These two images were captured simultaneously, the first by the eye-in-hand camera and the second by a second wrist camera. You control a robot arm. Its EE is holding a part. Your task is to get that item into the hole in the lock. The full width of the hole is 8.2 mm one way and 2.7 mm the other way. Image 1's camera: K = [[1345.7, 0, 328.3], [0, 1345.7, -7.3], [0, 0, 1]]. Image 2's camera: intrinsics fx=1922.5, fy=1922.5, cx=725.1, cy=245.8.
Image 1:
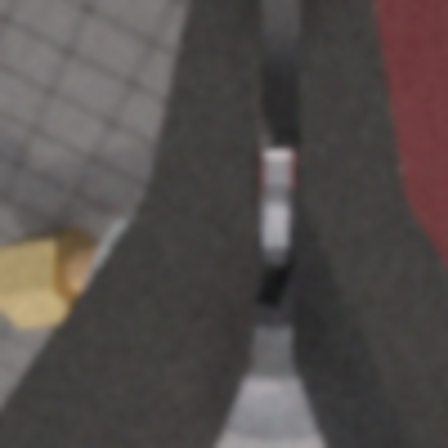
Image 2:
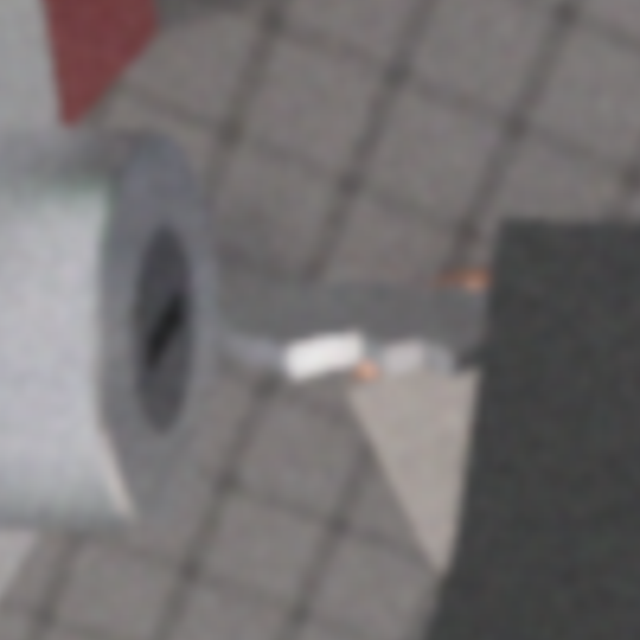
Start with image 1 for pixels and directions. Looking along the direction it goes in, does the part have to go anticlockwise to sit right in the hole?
No
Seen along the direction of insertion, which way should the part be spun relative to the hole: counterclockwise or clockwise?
It should be spun clockwise.
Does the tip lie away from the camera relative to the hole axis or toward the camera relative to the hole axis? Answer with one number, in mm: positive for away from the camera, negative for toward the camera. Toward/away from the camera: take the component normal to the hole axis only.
0.0
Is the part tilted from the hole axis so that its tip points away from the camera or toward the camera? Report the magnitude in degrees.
toward, 1°
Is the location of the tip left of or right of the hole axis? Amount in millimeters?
left, 0.1 mm
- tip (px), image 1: (275, 254)
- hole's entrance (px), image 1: (277, 276)
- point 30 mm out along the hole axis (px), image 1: (264, 80)
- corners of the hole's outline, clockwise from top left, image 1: (276, 245), (299, 250), (278, 309), (254, 304)
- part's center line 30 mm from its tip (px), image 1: (280, 46)
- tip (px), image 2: (222, 328)
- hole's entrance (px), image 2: (164, 329)
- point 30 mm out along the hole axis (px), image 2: (622, 330)
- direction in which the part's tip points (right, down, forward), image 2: [-1.00, -0.03, -0.04]
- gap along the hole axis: 3.8 mm
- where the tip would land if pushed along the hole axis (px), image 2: (164, 328)
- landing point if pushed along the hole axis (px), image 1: (276, 276)
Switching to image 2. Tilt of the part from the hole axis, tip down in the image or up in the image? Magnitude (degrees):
up, 2°
